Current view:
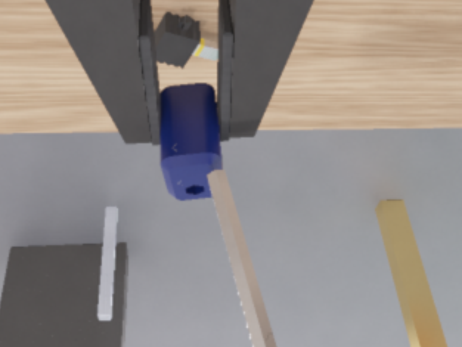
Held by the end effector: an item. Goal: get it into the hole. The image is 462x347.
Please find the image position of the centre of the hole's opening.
[194, 189]
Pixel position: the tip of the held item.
[215, 173]
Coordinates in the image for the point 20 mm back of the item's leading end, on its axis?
[239, 258]
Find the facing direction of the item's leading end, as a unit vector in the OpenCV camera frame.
[-0.27, -0.73, 0.63]
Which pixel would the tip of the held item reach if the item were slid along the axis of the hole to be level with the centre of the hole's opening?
[215, 167]
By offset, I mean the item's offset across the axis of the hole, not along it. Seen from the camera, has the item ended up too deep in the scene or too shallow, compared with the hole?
Too shallow
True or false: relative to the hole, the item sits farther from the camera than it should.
False
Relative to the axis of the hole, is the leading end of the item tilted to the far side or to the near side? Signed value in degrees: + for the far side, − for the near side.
0
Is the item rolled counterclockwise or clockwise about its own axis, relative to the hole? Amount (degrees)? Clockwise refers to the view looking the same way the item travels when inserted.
Unclear from this view: somewhere between 9° clockwise and 25° counterclockwise. I'd look again from closer, or from another side.
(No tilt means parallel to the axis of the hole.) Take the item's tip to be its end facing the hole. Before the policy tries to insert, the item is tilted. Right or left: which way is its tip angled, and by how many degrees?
Left, 10 degrees
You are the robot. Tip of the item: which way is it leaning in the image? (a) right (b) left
b
